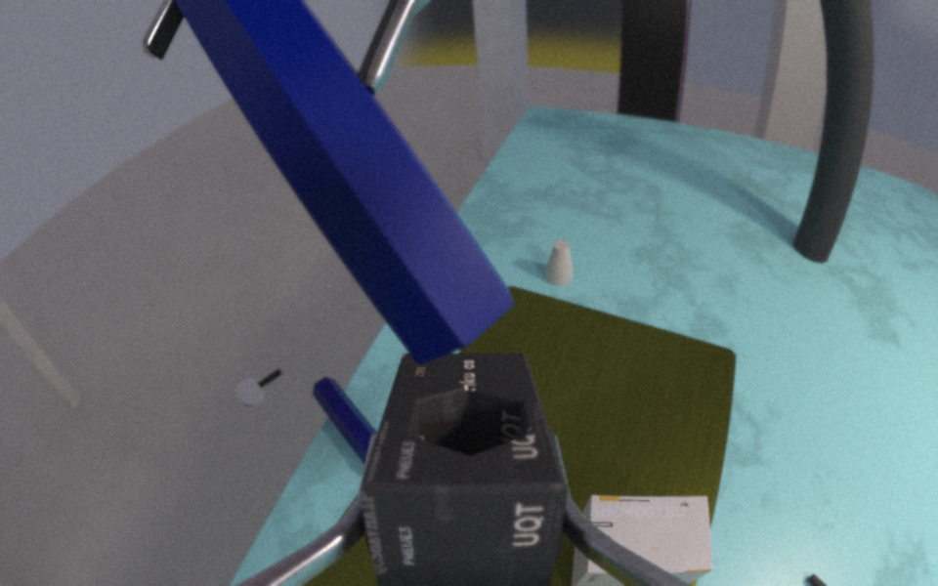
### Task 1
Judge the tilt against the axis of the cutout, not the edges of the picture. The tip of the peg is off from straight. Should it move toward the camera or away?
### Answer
away
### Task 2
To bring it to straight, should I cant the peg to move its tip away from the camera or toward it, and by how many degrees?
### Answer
Tip away from the camera, 2.4°
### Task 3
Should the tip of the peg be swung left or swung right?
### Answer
It should be swung left.
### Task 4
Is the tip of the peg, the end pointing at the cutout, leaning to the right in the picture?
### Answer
Yes
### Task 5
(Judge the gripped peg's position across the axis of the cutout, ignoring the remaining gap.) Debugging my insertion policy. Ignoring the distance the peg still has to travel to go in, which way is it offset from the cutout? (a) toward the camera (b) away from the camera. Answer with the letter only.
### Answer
b
